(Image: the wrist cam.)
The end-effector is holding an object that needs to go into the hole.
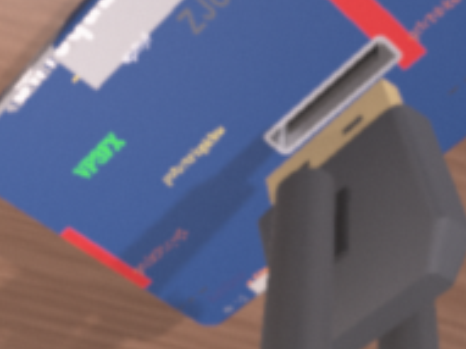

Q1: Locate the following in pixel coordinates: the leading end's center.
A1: (328, 134)
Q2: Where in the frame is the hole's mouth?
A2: (330, 97)
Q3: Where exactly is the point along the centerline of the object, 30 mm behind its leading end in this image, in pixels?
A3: (368, 267)
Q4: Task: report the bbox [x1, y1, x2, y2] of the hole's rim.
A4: [268, 39, 397, 151]
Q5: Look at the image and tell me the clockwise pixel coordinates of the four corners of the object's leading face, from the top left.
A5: (265, 178), (381, 76), (396, 87), (281, 185)
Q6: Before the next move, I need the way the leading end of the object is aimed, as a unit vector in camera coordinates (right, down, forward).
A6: [-0.23, -0.78, 0.59]
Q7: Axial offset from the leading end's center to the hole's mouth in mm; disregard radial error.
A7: 13 mm
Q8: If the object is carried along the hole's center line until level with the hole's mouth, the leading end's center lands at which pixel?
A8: (330, 97)
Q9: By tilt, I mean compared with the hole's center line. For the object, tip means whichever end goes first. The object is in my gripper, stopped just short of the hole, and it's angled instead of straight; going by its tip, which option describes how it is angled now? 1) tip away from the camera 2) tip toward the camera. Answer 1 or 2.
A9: 2
